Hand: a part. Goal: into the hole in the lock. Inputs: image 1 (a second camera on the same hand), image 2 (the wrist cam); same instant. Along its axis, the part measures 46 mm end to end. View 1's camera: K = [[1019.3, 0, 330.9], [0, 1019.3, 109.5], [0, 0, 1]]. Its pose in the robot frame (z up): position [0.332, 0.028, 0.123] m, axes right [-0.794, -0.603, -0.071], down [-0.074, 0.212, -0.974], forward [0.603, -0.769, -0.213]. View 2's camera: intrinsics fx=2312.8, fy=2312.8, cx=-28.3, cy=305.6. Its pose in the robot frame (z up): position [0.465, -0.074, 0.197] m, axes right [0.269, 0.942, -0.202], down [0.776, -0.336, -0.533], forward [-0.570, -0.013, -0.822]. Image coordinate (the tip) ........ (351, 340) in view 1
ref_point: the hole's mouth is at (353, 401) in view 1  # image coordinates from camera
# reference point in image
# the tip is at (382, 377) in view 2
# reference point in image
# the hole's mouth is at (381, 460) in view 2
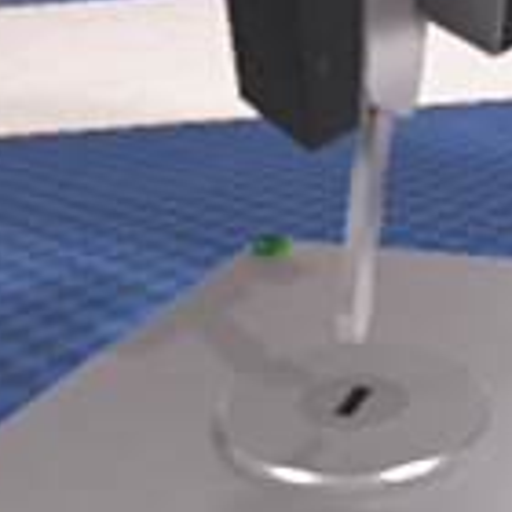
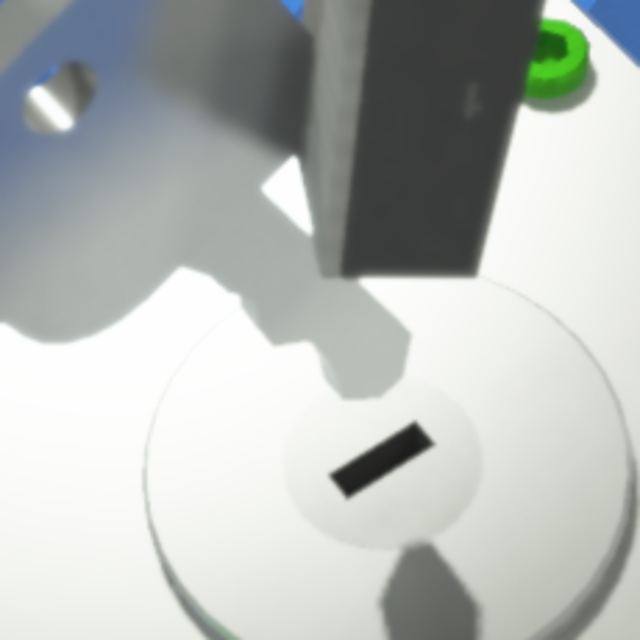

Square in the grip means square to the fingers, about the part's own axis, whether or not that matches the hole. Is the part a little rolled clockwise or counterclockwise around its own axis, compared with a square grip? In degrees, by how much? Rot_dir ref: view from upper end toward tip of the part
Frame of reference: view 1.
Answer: 35° counterclockwise

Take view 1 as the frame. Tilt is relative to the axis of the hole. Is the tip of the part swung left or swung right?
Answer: It's swung left.

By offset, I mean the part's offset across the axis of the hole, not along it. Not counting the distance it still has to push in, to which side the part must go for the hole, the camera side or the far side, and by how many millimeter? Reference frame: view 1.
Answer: To the far side, 1.4 mm.

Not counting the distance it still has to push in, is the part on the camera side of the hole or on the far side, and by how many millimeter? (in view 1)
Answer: On the camera side, 1.4 mm.

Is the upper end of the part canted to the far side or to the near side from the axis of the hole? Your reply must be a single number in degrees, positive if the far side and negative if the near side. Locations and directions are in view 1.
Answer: +18

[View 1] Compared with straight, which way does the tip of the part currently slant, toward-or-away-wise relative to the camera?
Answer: Toward the camera

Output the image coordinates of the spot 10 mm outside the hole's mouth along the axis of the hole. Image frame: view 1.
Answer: (347, 318)

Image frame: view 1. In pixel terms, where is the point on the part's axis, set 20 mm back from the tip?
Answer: (373, 158)

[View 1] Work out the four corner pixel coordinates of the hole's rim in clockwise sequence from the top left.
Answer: (355, 386), (373, 388), (351, 417), (332, 414)

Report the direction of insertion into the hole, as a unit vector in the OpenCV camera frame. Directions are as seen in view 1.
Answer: [0.07, 0.97, 0.21]

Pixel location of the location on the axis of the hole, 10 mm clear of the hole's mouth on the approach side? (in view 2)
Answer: (372, 380)

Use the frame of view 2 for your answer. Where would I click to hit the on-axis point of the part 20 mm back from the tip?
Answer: (243, 254)

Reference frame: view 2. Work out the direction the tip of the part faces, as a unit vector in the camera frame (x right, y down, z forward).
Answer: [0.51, 0.35, 0.78]

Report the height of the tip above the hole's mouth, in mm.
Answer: 8.1

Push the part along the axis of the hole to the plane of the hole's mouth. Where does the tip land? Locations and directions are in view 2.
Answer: (389, 441)

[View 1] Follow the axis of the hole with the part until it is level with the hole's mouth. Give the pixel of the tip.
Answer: (356, 407)
